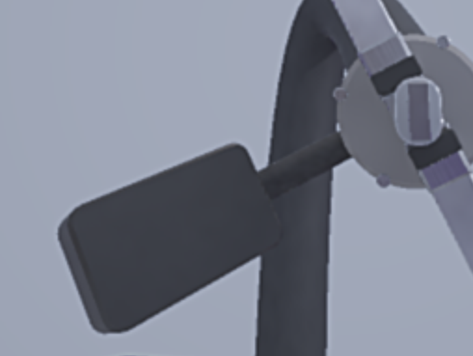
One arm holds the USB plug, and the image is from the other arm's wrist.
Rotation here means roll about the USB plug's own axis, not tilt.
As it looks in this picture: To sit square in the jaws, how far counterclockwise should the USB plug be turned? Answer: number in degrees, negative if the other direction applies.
25
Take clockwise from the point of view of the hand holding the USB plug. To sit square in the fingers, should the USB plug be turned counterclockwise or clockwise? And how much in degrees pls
Clockwise, 25°
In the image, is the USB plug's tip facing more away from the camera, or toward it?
Toward
